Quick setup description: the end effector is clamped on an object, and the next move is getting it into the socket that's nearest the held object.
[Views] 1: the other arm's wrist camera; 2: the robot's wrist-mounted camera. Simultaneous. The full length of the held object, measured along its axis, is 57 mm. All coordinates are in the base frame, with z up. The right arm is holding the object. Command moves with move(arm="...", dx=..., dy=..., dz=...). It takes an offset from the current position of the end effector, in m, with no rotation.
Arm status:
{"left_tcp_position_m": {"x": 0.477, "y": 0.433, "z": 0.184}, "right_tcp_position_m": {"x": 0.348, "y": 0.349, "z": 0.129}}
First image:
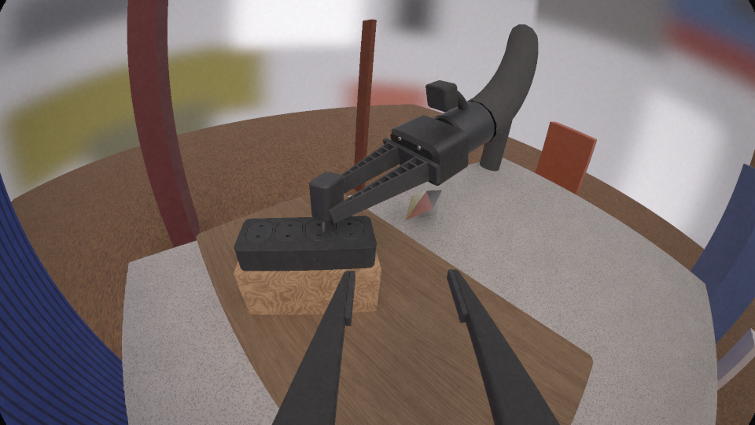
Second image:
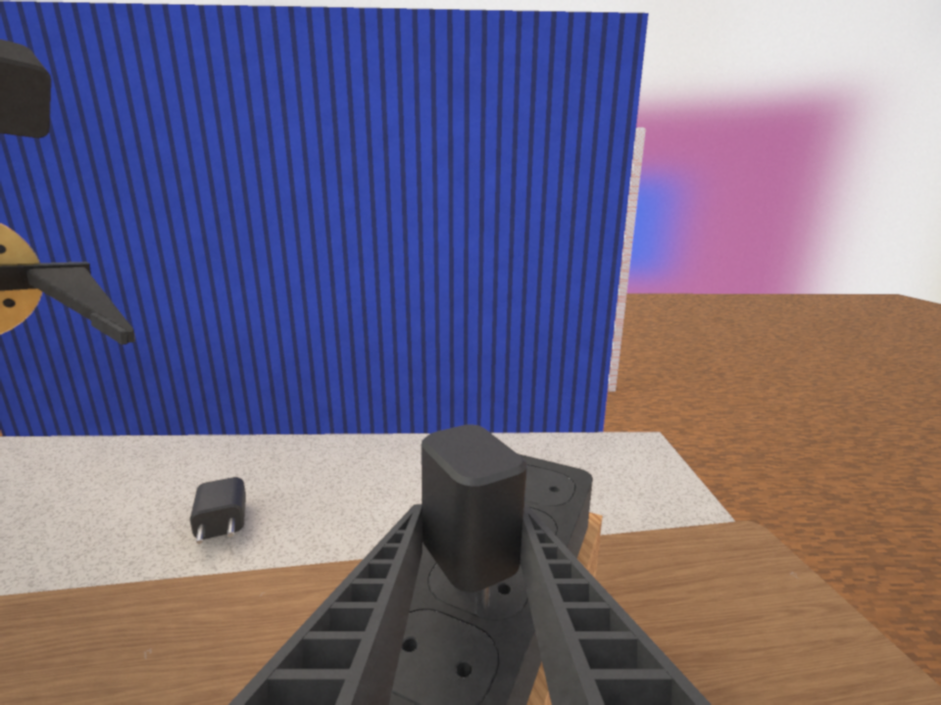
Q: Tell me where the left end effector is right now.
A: {"x": 0.477, "y": 0.433, "z": 0.184}
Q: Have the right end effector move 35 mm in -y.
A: move(arm="right", dx=0.000, dy=-0.035, dz=0.000)
